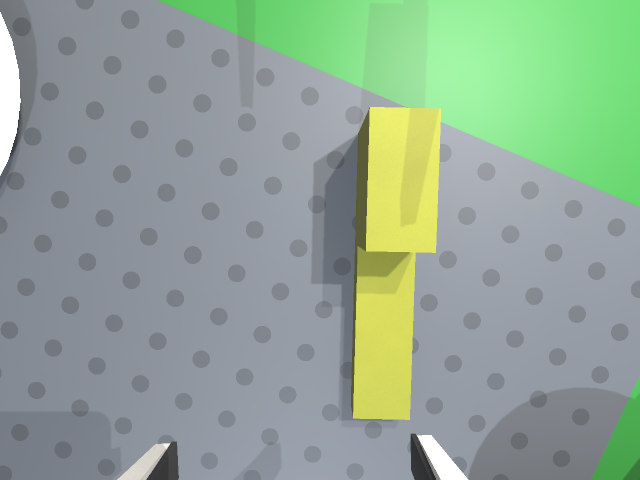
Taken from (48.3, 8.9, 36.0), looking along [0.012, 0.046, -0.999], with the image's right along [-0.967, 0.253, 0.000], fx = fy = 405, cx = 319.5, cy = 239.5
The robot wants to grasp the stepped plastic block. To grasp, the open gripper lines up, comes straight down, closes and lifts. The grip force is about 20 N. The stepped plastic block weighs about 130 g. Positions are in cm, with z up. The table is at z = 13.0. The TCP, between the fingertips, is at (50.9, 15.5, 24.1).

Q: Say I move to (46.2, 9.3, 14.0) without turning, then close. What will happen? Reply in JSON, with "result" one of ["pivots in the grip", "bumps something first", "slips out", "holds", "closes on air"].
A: {"result": "holds"}

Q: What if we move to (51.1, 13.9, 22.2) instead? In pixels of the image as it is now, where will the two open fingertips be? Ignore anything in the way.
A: (179, 385) and (382, 378)

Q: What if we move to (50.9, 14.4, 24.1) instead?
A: (168, 425) and (401, 418)

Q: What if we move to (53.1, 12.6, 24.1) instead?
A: (80, 386) and (314, 379)

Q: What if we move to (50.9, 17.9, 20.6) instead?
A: (225, 464) and (405, 458)
